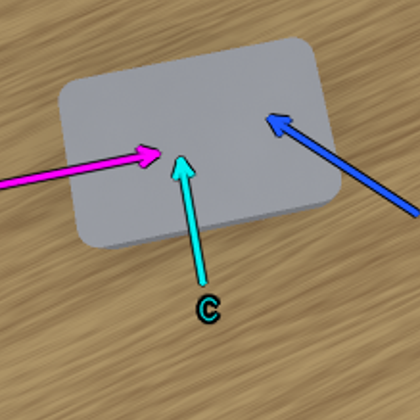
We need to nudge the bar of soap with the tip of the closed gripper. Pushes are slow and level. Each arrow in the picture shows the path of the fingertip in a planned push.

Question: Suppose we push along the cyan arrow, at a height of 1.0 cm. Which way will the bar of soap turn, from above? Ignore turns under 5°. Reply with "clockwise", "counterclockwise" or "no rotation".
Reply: clockwise
